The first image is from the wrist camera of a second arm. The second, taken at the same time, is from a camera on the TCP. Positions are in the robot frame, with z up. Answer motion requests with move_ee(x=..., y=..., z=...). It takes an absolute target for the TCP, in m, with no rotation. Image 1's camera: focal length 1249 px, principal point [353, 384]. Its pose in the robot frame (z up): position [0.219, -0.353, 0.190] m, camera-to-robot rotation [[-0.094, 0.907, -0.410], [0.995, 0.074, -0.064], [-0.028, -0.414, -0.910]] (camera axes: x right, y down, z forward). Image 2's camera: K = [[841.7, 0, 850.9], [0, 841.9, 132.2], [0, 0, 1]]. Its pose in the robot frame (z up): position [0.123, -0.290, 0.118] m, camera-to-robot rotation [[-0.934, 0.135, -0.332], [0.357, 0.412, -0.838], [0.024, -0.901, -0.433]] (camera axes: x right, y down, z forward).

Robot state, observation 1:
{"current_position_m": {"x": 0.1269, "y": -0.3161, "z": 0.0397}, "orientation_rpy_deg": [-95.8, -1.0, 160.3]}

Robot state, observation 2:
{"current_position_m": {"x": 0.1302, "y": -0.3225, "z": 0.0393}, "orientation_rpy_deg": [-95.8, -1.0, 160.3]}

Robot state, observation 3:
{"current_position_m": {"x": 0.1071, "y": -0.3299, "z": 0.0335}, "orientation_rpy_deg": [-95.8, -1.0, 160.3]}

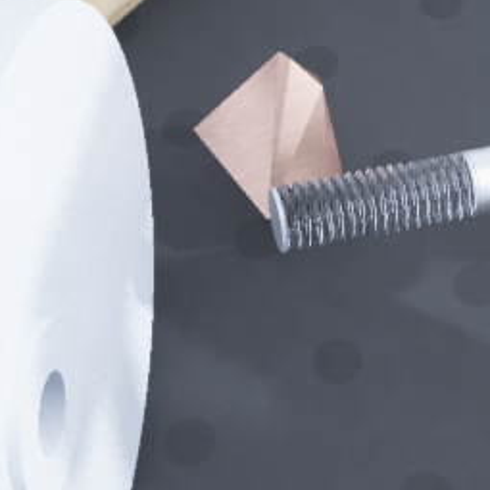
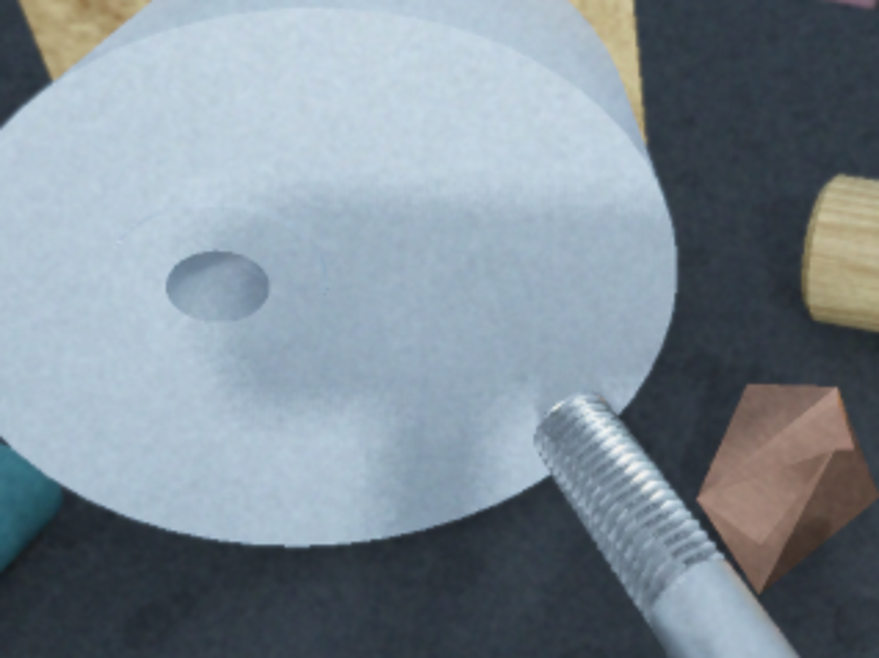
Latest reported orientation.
[-95.8, -1.0, 160.3]
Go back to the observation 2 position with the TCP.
move_ee(x=0.1302, y=-0.3225, z=0.0393)
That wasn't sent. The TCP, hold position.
move_ee(x=0.1071, y=-0.3299, z=0.0335)
